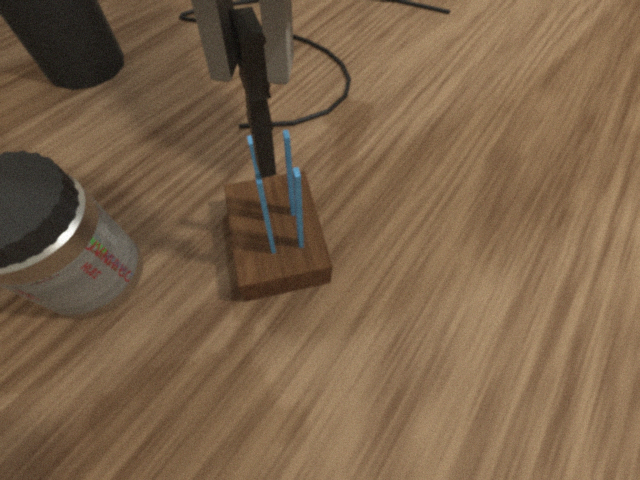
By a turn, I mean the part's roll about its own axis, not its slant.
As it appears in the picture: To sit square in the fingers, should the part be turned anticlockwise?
No
